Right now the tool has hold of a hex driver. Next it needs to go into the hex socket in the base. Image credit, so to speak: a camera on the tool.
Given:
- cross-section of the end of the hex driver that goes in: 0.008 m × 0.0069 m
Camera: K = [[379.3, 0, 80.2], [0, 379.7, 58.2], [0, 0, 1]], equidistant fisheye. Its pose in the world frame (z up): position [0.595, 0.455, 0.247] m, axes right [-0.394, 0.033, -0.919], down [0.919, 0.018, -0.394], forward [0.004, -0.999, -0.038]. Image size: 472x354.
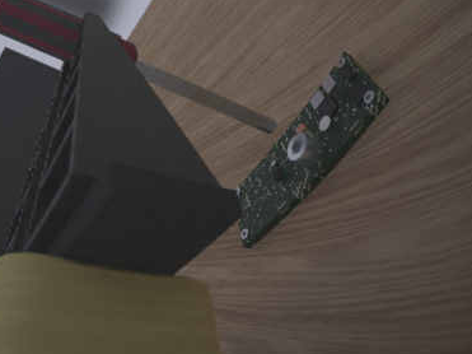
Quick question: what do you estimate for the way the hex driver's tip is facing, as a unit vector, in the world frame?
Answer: [0.00, 0.00, -1.00]

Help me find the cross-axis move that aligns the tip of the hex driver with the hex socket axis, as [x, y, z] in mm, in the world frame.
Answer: [4.3, 15.3, 0.0]

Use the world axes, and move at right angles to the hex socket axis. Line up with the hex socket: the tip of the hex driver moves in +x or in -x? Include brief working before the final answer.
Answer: Move down in the image ≈ 3.9 mm, along [1.00, -0.02, 0.00]
Move away from the camera ≈ -15.4 mm, along [-0.02, -1.00, 0.00]
x: 3.9 × 1.0 + -15.4 × -0.02 = 4.2 mm
Answer: +x

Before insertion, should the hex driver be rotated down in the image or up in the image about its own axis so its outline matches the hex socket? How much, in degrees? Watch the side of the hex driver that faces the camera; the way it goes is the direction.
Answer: Can't tell exactly from this view: somewhere between 10° up and 23° down. I'd look again from closer, or from another side.

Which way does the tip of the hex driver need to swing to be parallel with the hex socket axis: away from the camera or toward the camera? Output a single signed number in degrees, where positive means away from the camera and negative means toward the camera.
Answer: 0

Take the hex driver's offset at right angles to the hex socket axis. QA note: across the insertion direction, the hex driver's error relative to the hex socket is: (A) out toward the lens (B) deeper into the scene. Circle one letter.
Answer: B

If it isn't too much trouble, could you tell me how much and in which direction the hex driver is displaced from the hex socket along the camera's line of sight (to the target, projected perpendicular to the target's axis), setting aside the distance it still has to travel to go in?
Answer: 15.4 mm away from the camera
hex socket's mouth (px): x=296, y=146
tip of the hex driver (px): x=272, y=127
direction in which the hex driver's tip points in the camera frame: [0.92, 0.39, 0.04]
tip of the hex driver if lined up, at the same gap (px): x=284, y=141
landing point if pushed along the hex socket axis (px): x=284, y=133
